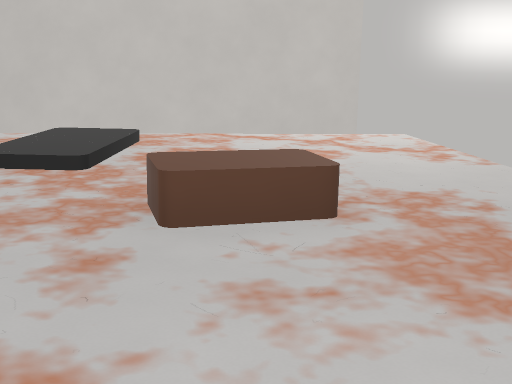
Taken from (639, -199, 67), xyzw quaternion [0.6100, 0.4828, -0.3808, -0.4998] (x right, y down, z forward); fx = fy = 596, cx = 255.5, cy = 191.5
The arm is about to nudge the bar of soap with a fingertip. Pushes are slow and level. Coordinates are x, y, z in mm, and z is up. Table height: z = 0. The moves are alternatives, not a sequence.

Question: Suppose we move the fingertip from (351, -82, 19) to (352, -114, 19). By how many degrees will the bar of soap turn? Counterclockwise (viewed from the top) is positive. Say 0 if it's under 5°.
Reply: 9

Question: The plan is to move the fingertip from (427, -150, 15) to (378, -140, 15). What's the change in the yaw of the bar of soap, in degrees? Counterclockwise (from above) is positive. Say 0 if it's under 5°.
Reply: 0

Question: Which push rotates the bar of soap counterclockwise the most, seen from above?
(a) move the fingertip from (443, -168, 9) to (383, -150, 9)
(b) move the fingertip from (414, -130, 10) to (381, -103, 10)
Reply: (b)
